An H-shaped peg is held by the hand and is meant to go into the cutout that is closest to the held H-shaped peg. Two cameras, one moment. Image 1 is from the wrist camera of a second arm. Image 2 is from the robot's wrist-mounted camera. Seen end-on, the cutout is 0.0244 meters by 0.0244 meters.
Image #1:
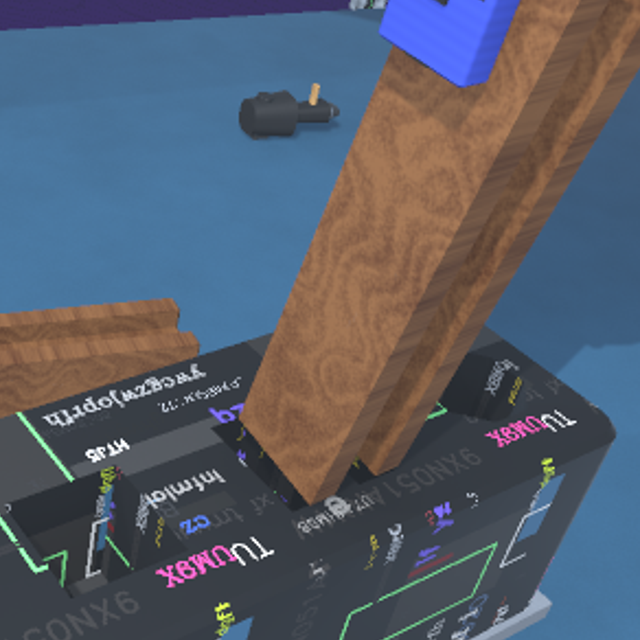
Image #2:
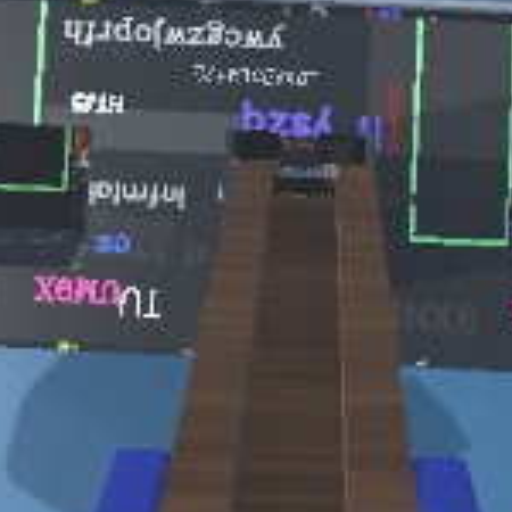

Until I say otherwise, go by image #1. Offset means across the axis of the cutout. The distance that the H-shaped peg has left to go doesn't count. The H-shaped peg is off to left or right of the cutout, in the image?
Right
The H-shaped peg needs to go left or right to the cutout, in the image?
Left
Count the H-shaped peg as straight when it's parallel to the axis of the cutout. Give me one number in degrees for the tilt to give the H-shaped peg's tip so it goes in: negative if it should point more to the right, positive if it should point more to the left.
-7°
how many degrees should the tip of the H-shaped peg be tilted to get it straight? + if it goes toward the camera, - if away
+7°
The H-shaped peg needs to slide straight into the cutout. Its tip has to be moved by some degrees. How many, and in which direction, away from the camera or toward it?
7 degrees, toward the camera.
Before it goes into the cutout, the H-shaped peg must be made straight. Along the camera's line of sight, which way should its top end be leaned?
Away from the camera
